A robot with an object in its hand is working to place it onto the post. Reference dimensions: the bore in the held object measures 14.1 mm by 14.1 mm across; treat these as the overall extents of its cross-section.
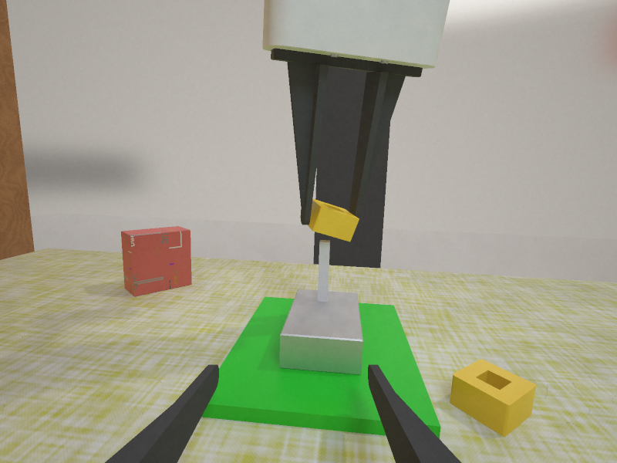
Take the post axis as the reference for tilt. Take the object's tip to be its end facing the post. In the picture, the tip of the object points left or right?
left

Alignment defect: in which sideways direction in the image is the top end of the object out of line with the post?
Right

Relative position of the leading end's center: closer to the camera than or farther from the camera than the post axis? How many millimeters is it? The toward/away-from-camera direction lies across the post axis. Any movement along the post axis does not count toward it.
Can't tell exactly from this view: somewhere between 2.0 mm closer and 15.0 mm farther. A closer look or another angle would help.

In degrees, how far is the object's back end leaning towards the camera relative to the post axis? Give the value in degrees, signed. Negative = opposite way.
2

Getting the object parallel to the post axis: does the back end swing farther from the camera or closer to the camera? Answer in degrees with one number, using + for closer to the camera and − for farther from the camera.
-2

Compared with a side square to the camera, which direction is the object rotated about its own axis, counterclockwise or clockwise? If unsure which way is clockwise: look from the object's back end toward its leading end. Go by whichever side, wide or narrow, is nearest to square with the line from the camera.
Counterclockwise

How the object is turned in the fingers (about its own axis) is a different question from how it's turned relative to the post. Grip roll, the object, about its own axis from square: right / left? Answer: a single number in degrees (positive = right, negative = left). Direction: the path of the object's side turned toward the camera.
-1

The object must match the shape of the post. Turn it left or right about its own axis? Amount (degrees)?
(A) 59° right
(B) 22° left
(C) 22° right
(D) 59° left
B
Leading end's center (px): (325, 230)
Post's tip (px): (324, 241)
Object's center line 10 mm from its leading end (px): (329, 218)
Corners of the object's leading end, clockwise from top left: (301, 219), (336, 229), (350, 242), (312, 231)
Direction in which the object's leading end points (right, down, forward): [-0.34, 0.92, 0.21]
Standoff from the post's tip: 8.3 mm
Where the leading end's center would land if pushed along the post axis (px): (325, 240)
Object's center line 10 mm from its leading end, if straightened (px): (326, 217)
